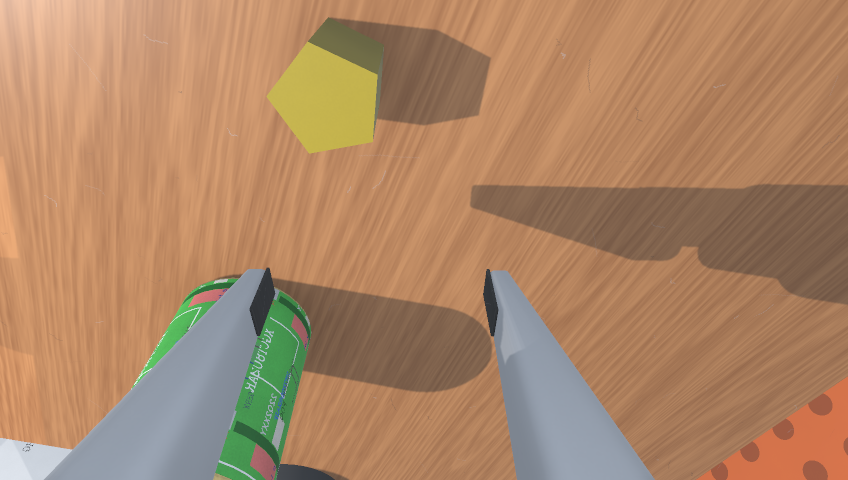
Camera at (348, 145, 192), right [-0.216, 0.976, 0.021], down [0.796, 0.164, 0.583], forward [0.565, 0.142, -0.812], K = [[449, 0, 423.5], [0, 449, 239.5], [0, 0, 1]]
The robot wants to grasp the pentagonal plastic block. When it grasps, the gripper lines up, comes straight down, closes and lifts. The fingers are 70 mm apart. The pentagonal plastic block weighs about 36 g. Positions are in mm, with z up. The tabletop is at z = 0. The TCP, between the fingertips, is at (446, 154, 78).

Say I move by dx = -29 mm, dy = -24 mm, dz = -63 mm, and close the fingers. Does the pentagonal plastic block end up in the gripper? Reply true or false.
true
